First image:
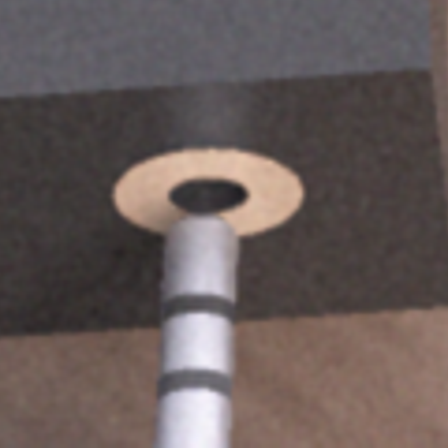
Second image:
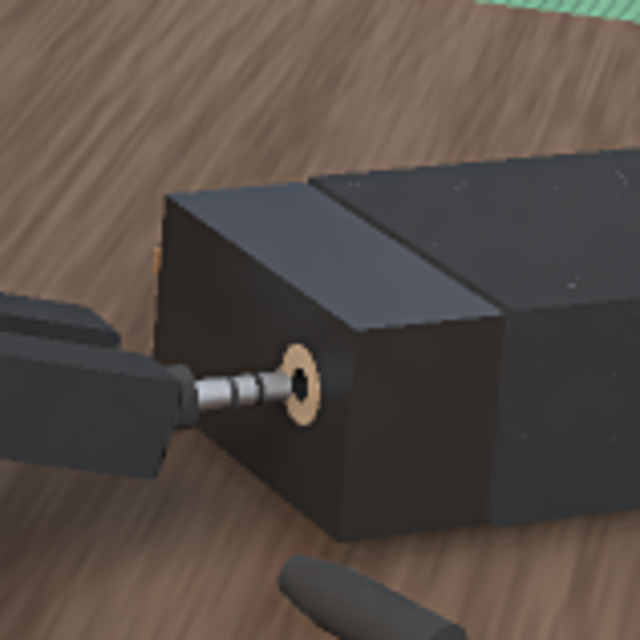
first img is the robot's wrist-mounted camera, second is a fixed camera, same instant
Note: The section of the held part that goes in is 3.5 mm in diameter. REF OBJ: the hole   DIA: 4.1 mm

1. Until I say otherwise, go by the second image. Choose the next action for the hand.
It's lined up and straight, so guide it straight in.
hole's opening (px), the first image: (208, 194)
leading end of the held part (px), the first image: (202, 223)
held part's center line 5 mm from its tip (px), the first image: (197, 325)
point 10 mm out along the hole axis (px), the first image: (200, 401)
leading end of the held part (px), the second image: (288, 385)
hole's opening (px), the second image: (300, 384)
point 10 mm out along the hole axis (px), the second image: (226, 393)
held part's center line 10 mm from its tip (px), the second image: (214, 393)
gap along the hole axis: 1 mm
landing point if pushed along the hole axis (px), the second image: (299, 384)
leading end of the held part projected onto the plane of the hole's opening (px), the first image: (203, 195)
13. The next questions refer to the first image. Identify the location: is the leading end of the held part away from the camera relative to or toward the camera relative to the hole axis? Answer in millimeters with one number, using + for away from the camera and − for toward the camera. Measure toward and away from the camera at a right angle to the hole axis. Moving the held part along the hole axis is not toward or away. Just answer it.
0
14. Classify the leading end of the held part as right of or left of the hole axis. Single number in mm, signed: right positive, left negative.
0
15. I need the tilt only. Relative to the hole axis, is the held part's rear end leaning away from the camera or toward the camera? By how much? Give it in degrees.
0°
